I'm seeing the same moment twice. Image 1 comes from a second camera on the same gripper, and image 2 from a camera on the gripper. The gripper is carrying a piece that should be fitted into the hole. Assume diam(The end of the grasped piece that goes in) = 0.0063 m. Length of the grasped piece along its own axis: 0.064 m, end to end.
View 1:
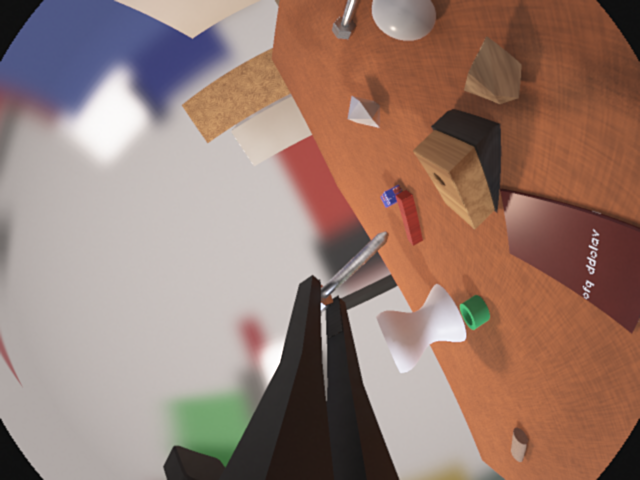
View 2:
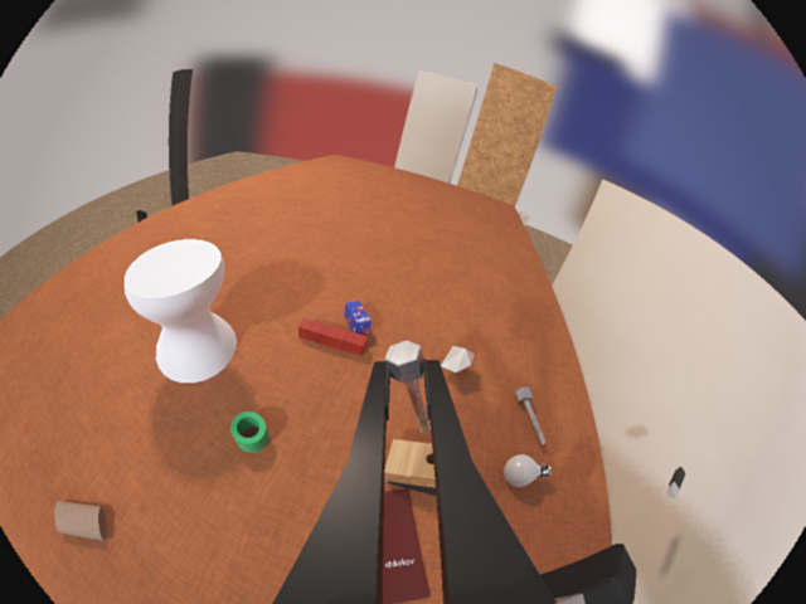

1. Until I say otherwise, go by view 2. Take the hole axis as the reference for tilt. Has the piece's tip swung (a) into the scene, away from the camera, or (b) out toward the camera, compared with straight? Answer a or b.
b
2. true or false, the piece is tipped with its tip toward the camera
true
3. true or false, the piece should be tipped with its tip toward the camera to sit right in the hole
false
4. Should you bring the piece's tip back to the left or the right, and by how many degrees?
The left, 5°
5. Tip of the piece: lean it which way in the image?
Left
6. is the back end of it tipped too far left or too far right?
left
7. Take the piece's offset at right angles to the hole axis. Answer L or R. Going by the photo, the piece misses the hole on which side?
L
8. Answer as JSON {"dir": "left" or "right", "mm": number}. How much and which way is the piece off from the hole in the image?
{"dir": "left", "mm": 2}
